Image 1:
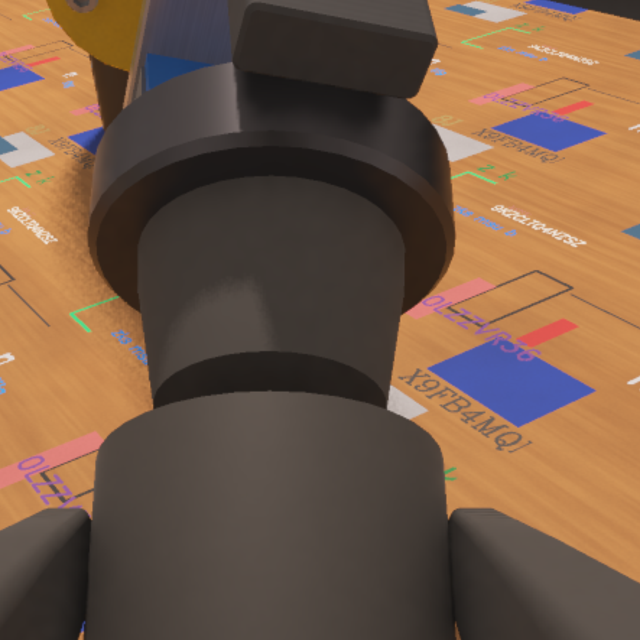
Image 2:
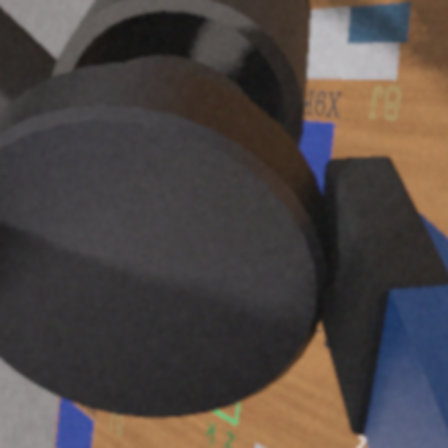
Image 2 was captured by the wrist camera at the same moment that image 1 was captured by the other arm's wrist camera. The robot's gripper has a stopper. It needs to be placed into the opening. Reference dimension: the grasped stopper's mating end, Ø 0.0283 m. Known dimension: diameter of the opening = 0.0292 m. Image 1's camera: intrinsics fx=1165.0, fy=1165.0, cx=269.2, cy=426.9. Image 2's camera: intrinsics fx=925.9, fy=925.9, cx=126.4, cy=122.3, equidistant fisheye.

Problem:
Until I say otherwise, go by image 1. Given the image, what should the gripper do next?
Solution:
It's lined up and straight, so push it straight in.
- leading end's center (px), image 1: [270, 409]
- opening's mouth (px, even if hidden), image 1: [269, 470]
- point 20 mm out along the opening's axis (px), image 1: [269, 296]
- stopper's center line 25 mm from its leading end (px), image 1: [271, 208]
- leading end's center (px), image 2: [169, 141]
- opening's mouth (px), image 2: [174, 114]
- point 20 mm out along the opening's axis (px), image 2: [146, 197]
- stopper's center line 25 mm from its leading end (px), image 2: [131, 264]
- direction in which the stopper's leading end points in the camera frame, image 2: [0.19, -0.48, 0.86]
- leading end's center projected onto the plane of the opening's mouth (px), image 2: [178, 116]
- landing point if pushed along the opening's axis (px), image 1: [270, 472]
